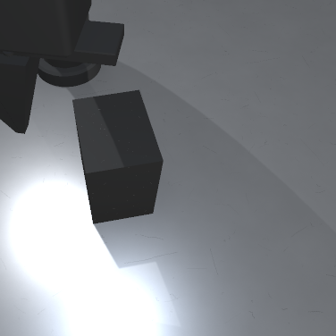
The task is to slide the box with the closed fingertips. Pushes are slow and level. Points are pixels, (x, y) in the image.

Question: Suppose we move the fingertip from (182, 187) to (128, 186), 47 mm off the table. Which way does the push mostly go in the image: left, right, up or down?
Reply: left

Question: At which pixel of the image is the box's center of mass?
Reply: (115, 160)

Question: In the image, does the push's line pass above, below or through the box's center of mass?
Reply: Below it

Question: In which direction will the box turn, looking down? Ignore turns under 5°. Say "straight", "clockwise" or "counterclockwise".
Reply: clockwise
